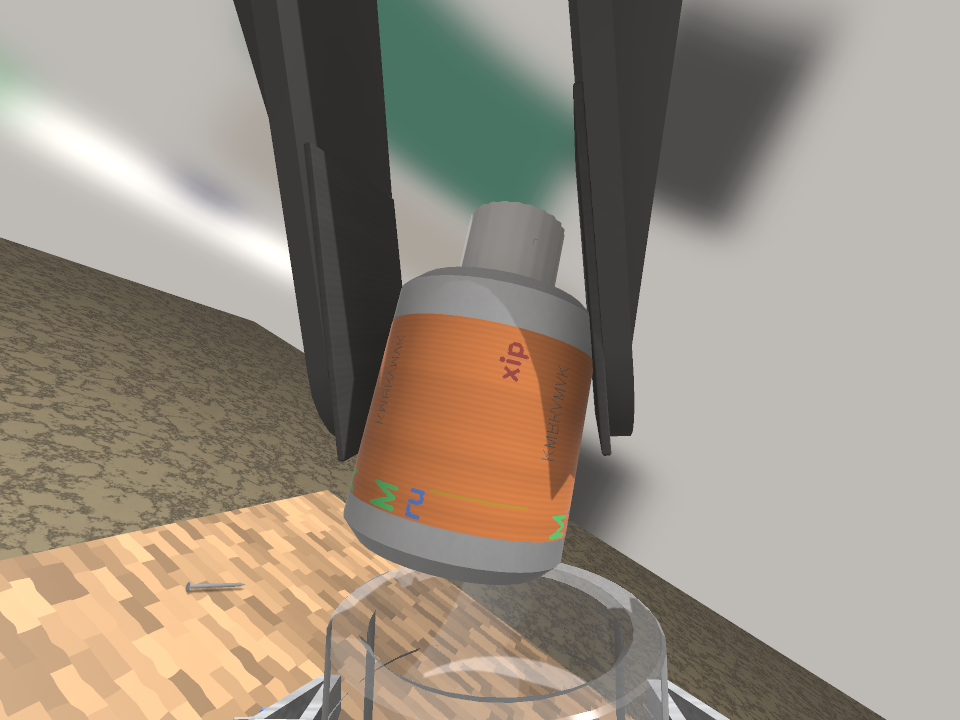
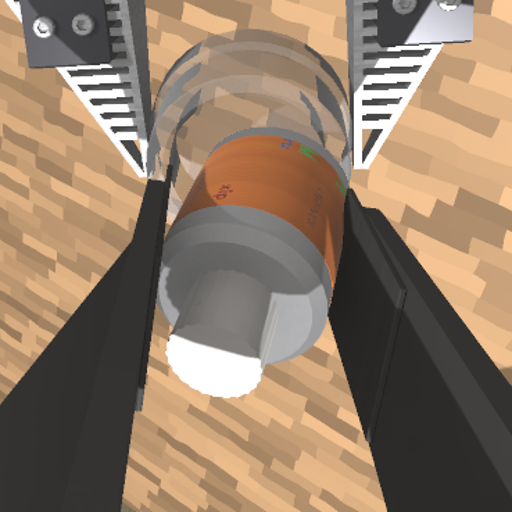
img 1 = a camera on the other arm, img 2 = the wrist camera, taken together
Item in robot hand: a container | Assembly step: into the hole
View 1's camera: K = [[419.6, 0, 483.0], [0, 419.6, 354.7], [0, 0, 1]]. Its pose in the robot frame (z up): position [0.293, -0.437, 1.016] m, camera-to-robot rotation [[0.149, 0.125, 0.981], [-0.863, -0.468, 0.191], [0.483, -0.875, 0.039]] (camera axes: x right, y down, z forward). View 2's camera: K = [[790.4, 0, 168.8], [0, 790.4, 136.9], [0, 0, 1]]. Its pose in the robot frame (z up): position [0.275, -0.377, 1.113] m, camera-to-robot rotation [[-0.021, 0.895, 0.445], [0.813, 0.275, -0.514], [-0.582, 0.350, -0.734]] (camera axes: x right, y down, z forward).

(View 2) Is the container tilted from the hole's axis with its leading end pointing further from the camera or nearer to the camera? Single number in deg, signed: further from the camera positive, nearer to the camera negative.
-5

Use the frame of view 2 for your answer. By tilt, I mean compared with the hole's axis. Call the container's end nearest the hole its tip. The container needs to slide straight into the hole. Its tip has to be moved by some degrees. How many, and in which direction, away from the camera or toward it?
5 degrees, away from the camera.

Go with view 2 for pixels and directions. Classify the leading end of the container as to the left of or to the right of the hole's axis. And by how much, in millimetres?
5.8 mm right

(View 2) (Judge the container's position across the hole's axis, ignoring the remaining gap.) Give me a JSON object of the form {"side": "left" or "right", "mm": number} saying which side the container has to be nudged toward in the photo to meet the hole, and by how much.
{"side": "left", "mm": 5.8}

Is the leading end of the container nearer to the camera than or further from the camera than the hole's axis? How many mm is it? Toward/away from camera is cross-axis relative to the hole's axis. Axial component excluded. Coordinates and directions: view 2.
1.0 mm nearer

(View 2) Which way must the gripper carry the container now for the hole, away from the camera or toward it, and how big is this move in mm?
Away from the camera, 1.0 mm.

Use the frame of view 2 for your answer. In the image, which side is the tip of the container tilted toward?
Right

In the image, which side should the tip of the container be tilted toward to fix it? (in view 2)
Left
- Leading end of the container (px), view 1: [449, 545]
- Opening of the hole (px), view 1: [494, 607]
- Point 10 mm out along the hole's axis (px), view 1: [495, 526]
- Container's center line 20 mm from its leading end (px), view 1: [481, 396]
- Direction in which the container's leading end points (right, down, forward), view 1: [-0.21, 0.96, -0.18]
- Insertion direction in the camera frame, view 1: [-0.01, 0.99, -0.12]
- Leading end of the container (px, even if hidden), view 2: [276, 187]
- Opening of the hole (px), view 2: [246, 170]
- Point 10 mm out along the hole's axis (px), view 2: [244, 196]
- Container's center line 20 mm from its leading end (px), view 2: [252, 251]
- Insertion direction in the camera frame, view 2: [0.13, -0.44, 0.89]
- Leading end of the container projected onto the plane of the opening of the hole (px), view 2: [276, 168]
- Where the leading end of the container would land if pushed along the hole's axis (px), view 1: [448, 608]

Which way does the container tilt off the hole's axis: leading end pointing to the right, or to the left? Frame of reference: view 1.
Left

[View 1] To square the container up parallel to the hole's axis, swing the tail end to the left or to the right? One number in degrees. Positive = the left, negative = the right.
+11
